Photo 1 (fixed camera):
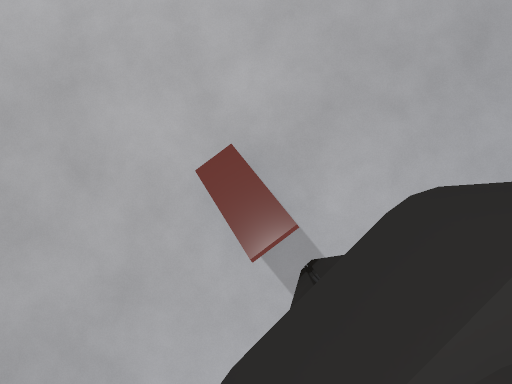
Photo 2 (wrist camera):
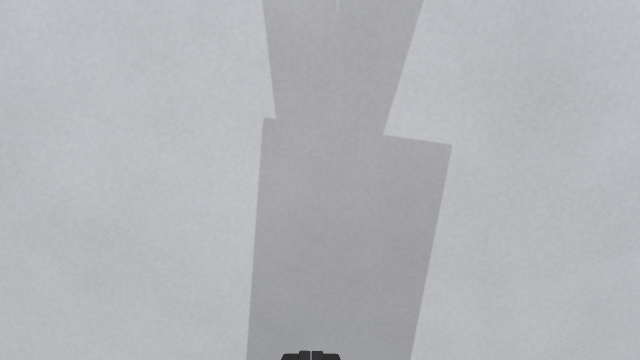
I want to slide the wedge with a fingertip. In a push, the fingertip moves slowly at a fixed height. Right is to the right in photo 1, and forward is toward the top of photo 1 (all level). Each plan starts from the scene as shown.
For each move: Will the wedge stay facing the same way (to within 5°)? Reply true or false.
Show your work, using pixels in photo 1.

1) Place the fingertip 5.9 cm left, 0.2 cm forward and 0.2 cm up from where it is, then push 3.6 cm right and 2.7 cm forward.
Center of mass: (250, 207)
Path: (215, 266) to (274, 221)
Looking along the push, its line passes 1.6 cm right of the center of mass.
Pushing on the right turns it counterclockwise.
Answer: false

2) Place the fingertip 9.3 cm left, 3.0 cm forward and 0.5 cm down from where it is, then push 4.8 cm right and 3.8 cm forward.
Center of mass: (250, 207)
Path: (163, 220) to (239, 160)
Looking along the push, its line passes 2.8 cm left of the center of mass.
Pushing on the left turns it clockwise.
Answer: false

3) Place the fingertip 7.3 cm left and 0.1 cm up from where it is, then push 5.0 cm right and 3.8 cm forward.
Center of mass: (250, 207)
Path: (192, 270) to (274, 208)
Looking along the push, its line passes 0.9 cm right of the center of mass.
Pushing on the right turns it counterclockwise.
Answer: false
